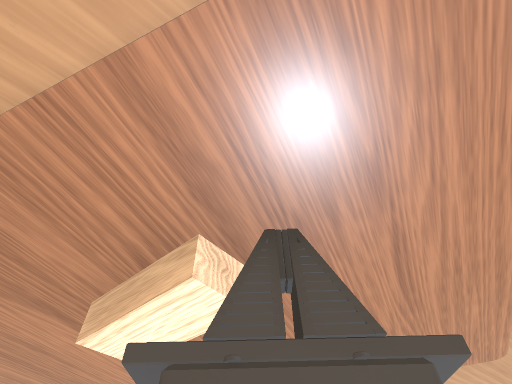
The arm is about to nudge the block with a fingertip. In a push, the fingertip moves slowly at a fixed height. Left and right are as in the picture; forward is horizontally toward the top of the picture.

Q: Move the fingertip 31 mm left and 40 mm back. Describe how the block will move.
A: It slides, and turns clockwise by about 10° (seen from above).

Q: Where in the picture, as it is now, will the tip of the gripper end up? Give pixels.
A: (213, 291)

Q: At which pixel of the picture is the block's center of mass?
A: (163, 306)

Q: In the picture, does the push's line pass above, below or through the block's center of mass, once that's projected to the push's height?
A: Below it

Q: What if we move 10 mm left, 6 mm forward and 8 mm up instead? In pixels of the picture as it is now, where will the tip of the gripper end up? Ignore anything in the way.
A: (257, 241)

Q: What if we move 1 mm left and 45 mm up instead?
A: (289, 349)

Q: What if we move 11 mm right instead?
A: (307, 235)
